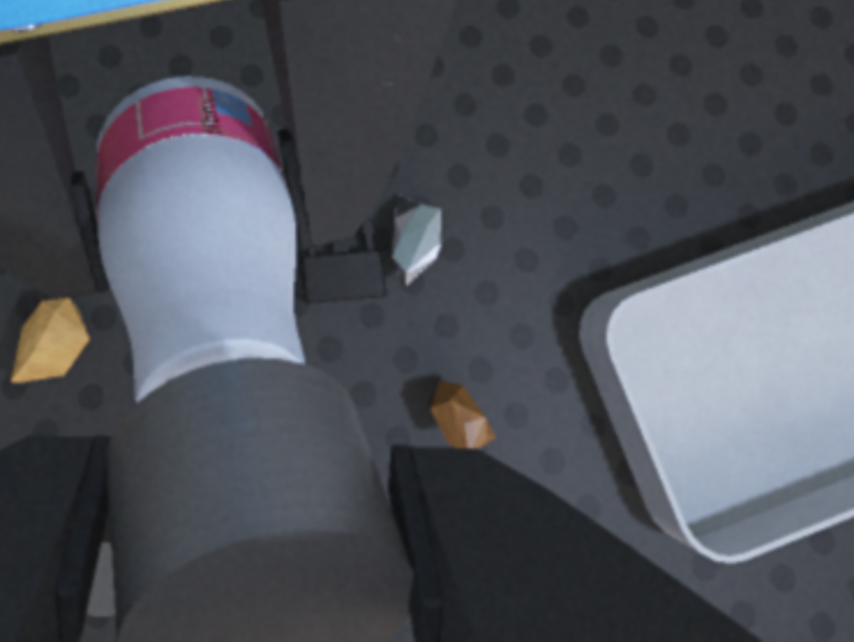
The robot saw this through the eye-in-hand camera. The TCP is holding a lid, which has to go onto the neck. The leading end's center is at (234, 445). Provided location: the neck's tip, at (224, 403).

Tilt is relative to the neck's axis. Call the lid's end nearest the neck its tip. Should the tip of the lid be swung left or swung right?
It should be swung right.
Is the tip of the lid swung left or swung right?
It's swung left.
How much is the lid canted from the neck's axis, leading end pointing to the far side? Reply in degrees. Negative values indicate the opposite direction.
1
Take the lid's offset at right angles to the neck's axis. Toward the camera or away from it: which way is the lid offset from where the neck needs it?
Toward
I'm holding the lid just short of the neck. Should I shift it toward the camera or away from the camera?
I should shift it away from the camera.
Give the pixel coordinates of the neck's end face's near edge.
(215, 346)
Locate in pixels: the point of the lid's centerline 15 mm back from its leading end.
(258, 566)
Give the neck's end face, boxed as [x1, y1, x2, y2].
[140, 344, 307, 456]
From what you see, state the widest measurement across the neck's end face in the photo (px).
169
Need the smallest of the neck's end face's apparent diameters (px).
109
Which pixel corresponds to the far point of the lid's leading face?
(245, 519)
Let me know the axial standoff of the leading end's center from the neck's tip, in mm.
20
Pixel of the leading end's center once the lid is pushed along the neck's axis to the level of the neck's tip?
(214, 321)
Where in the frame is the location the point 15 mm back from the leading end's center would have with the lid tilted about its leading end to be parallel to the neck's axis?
(253, 568)
